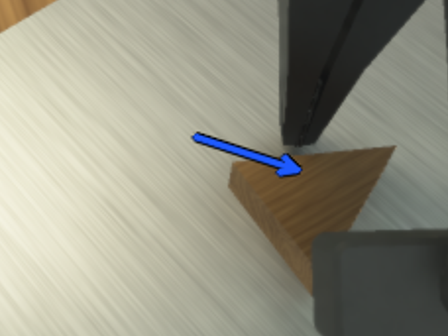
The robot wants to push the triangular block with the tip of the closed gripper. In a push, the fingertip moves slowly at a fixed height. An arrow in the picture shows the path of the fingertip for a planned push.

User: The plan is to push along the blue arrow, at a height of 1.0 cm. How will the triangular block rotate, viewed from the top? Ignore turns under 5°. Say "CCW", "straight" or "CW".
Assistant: straight
